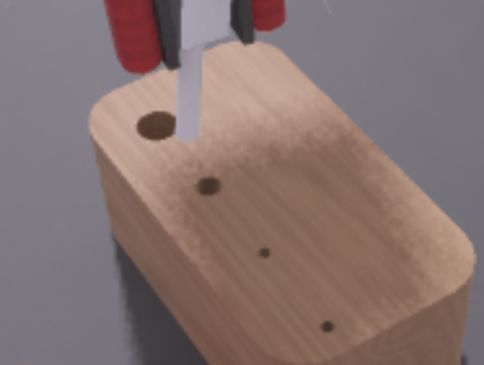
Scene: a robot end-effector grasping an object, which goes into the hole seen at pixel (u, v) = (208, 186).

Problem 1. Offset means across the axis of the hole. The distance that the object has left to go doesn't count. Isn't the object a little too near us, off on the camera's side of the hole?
No

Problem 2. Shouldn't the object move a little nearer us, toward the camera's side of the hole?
Yes

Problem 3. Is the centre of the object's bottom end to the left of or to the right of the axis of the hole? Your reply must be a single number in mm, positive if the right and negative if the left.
-2.9

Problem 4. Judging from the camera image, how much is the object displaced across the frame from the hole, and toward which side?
2.9 mm toward the left

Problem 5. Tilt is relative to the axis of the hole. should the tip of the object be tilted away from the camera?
yes

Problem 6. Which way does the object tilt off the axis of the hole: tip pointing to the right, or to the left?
Left

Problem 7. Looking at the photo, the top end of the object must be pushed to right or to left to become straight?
left
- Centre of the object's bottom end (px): [187, 133]
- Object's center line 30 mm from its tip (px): [191, 6]
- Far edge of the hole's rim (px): [207, 176]
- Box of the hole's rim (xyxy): [195, 176, 221, 195]
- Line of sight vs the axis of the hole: 44°
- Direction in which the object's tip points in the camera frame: [-0.10, 0.68, 0.73]
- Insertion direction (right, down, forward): [0.02, 0.64, 0.77]
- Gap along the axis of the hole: 8.1 mm
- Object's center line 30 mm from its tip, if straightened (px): [170, 10]
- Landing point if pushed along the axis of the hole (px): [191, 162]
